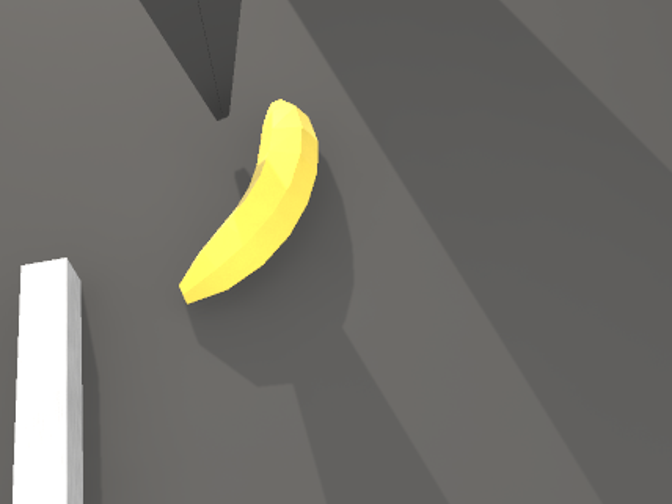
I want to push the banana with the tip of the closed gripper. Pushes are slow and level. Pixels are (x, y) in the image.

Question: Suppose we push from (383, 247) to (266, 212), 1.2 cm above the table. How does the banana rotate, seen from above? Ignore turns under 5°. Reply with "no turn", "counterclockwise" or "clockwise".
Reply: clockwise
